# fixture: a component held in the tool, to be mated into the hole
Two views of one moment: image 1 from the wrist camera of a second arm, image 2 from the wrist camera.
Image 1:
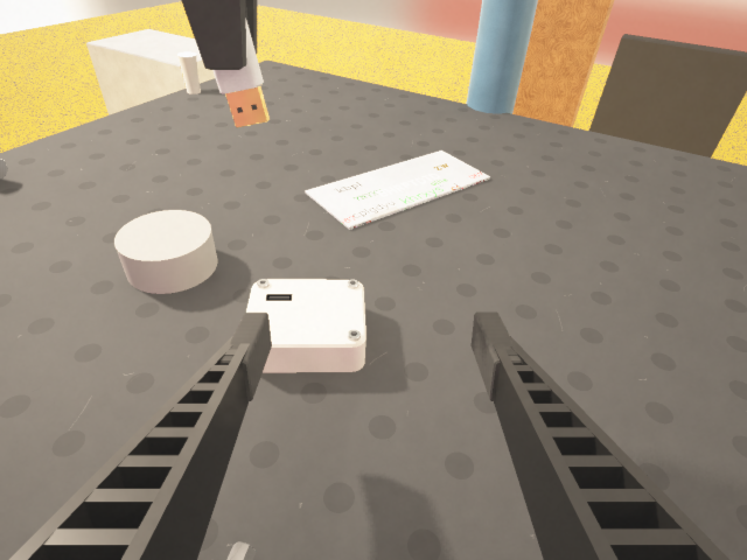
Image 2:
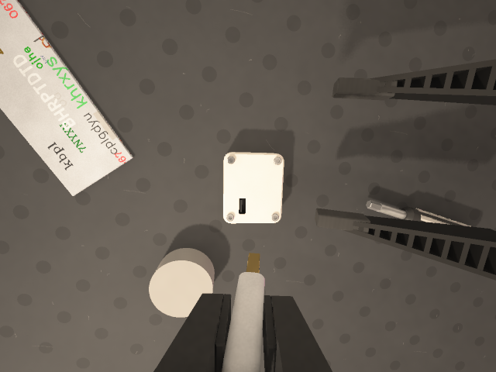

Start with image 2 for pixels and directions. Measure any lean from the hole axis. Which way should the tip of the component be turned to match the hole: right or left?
Left
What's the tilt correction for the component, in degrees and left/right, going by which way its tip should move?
13° left
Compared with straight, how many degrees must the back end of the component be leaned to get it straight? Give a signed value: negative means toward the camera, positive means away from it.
-10°
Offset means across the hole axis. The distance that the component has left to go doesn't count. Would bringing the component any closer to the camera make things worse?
No
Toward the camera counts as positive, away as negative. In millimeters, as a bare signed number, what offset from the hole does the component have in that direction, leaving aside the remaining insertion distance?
-2
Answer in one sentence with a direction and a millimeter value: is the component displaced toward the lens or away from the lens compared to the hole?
It is displaced 2 mm away from the lens.
